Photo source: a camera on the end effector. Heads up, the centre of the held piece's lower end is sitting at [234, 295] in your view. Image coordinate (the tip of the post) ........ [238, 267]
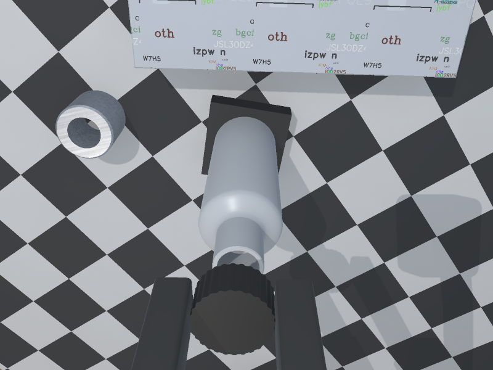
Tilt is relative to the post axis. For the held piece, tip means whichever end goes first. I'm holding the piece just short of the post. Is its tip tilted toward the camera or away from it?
Away from the camera.

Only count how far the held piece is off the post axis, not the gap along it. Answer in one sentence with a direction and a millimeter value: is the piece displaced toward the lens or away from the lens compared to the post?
It is displaced 10 mm toward the lens.

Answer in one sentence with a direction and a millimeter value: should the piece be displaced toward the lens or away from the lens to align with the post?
It should be displaced 10 mm away from the lens.

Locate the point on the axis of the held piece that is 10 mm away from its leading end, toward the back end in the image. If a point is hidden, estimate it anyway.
[232, 318]

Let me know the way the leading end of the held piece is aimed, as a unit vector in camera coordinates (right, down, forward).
[0.04, -0.45, 0.89]

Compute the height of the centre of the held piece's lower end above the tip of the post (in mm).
25

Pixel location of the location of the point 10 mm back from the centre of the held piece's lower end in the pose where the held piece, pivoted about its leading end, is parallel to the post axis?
[233, 319]

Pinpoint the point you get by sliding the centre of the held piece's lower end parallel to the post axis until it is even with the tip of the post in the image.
[237, 246]

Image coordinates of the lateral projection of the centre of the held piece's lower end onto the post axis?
[235, 318]

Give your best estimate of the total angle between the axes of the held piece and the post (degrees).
3
